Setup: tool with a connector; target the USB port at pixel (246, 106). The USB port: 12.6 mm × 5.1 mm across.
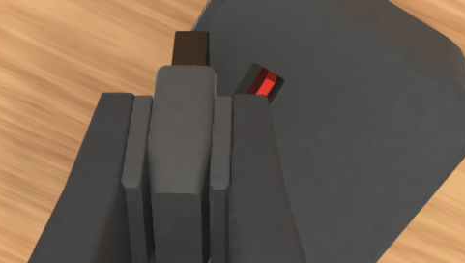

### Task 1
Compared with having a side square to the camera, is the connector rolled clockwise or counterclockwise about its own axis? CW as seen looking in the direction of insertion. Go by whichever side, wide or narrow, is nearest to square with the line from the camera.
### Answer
counterclockwise
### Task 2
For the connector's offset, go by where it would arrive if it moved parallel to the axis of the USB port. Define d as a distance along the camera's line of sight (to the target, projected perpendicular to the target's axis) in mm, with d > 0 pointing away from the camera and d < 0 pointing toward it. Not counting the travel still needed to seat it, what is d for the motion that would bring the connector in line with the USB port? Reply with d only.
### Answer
3.3
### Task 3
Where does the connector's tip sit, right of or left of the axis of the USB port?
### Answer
left
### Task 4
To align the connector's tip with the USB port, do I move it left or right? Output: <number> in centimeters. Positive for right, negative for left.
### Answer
+0.88
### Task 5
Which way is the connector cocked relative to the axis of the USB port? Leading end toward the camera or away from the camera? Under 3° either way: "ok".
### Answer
toward
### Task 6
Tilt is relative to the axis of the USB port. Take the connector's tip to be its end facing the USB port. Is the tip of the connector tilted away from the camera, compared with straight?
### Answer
No
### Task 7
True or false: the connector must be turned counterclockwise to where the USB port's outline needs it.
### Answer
False
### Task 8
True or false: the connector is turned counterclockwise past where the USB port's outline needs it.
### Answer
True
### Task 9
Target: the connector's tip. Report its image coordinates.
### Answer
(193, 68)
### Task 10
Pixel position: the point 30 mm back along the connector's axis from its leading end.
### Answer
(179, 222)
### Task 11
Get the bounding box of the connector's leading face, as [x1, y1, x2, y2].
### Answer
[175, 29, 210, 103]
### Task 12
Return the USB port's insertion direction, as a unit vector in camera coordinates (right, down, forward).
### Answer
[0.18, -0.53, 0.83]
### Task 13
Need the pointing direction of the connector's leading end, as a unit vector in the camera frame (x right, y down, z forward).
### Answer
[0.05, -0.71, 0.71]
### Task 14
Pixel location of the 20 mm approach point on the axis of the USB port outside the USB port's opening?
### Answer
(225, 175)
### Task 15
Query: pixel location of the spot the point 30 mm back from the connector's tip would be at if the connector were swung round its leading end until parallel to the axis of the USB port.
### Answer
(144, 173)
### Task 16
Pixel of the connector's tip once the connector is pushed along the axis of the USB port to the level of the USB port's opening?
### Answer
(195, 63)
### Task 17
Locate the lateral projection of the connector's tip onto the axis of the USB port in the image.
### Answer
(245, 111)
